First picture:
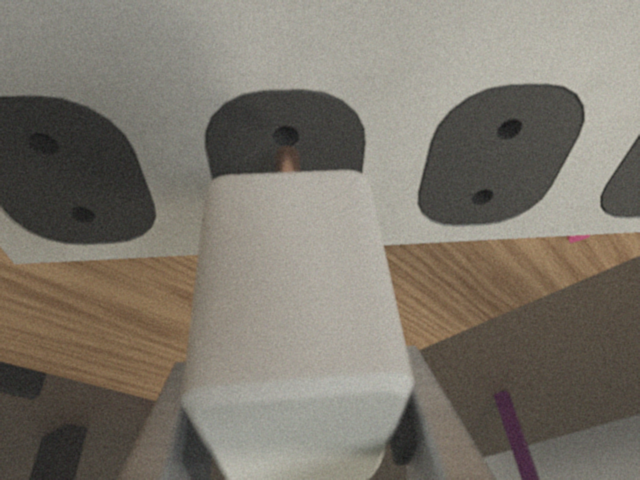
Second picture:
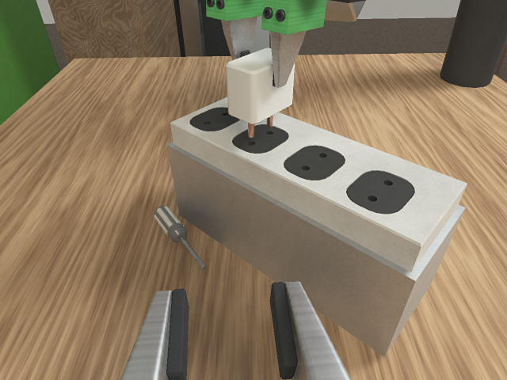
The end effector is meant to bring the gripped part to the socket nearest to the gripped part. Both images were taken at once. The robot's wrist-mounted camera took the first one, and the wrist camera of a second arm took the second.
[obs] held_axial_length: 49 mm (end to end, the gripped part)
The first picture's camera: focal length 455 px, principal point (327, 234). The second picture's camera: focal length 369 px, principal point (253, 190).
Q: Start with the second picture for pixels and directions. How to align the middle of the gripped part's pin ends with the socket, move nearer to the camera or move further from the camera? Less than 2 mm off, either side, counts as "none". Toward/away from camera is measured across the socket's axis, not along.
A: none
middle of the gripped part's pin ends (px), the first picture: (288, 190)
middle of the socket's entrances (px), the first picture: (287, 173)
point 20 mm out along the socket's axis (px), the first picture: (291, 248)
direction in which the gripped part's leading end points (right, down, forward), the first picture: [-0.09, -0.76, 0.65]
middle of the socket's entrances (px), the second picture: (260, 138)
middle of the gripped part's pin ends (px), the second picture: (260, 131)
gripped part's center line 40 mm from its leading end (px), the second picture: (261, 74)
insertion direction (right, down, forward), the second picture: [0.01, 0.79, 0.62]
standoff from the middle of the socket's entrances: 5.2 mm
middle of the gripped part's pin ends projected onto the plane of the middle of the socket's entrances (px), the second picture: (260, 138)
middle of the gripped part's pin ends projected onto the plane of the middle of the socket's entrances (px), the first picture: (288, 173)

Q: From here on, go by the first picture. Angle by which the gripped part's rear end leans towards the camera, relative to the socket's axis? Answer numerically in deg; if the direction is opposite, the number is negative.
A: 0
